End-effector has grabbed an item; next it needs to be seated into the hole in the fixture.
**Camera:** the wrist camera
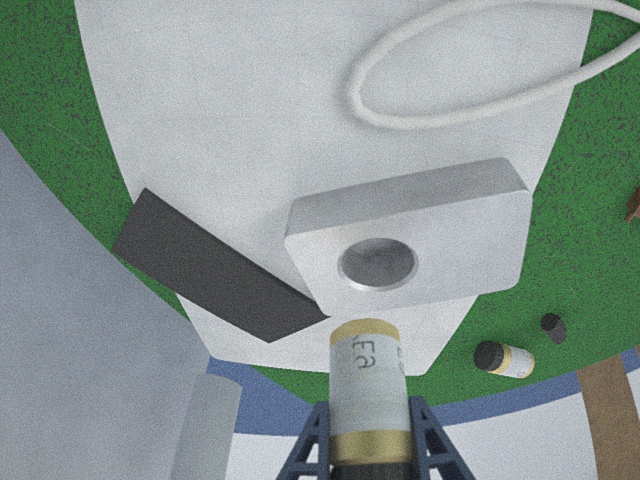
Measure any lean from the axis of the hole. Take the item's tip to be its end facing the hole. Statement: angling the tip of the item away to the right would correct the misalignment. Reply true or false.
true
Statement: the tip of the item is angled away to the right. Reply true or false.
false
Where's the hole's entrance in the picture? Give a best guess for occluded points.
(378, 267)
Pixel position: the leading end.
(364, 333)
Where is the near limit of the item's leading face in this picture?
(363, 318)
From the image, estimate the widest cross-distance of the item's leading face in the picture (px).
59
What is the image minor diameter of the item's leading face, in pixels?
29
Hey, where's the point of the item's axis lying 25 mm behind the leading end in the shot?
(367, 391)
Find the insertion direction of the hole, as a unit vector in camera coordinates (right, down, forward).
[0.09, -0.69, 0.72]
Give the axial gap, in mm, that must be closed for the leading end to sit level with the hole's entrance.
36.3 mm
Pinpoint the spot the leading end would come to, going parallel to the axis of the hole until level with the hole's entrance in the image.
(364, 266)
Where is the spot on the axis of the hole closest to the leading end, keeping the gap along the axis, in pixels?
(380, 334)
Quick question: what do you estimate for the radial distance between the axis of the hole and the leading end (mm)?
6.8
